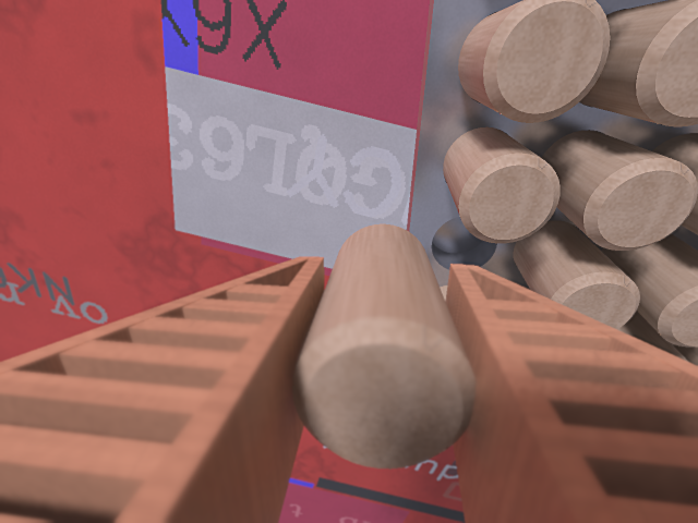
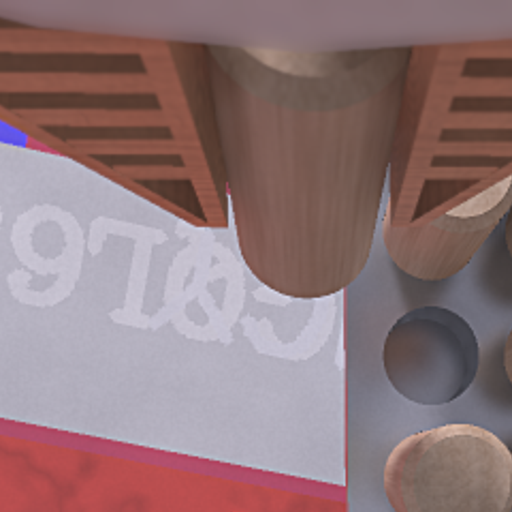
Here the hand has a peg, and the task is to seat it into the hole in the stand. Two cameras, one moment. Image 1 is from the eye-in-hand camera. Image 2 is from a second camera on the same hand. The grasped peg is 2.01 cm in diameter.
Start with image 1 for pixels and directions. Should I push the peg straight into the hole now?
Not yet. Swing the peg's back end 4.4 deg left and 10.1 deg to the far side, pivoting on its tip. Move the peg 22 mm right and 18 mm to the far side. Then push it straight in.
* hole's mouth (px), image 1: (463,245)
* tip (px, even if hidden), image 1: (381,266)
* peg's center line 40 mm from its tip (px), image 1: (382,389)
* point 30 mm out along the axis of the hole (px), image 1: (484,301)
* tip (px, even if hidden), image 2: (305,240)
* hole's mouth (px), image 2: (431,356)
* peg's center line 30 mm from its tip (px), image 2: (307,98)
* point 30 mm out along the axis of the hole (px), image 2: (462,328)
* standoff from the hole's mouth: 36 mm
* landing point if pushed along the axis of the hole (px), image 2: (308,297)
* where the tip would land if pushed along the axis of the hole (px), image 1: (386,206)
